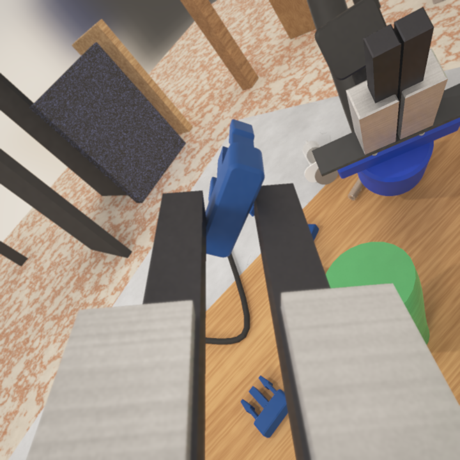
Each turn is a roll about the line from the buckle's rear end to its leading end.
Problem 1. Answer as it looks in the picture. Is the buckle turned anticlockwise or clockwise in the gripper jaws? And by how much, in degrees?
clockwise, 22°
